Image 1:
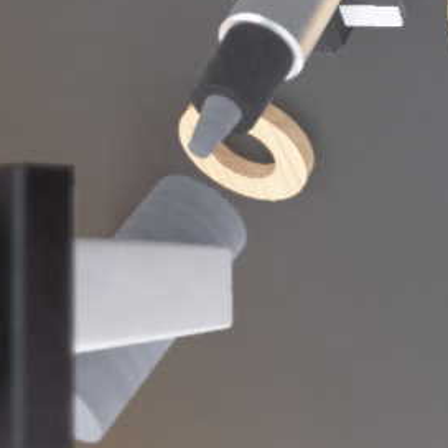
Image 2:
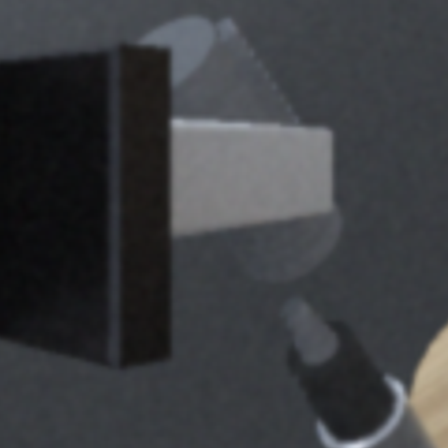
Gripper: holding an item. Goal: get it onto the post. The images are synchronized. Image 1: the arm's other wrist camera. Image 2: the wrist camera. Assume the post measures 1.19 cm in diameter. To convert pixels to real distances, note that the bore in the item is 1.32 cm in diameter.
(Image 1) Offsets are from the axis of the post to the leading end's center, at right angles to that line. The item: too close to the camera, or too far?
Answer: Too far
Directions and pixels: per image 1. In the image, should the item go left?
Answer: Yes
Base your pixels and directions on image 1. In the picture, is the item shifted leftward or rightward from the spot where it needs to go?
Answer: It's shifted rightward.
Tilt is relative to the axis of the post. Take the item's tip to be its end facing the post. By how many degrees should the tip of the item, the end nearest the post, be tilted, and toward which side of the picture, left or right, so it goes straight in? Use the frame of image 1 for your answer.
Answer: 7° to the left
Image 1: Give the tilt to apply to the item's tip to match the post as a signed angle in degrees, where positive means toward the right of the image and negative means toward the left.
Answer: -7°
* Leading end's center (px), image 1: [201, 213]
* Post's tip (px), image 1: [198, 150]
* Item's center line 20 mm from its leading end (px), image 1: [124, 311]
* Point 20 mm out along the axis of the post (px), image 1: [135, 254]
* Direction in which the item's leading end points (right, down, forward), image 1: [0.58, -0.64, 0.50]
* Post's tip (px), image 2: [292, 306]
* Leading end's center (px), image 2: [293, 239]
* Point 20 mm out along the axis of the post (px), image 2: [225, 203]
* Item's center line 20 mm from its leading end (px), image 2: [225, 145]
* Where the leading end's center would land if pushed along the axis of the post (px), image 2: [314, 273]
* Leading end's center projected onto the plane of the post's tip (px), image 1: [221, 179]
